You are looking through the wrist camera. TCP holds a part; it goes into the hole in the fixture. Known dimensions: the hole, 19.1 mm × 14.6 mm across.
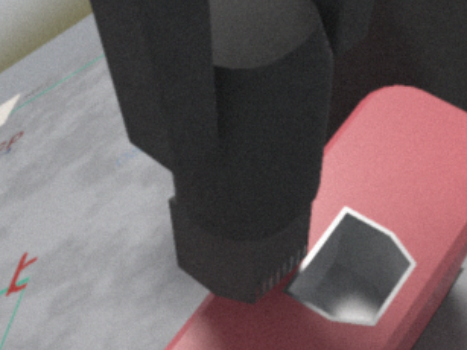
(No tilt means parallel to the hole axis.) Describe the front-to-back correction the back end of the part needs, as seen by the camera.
Leaning toward the camera
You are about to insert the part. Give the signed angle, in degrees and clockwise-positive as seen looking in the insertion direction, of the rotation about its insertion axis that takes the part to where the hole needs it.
-9°
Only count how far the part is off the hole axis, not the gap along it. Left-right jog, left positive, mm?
-17.9 mm
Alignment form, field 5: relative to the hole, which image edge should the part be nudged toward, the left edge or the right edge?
Right edge
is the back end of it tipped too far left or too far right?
left
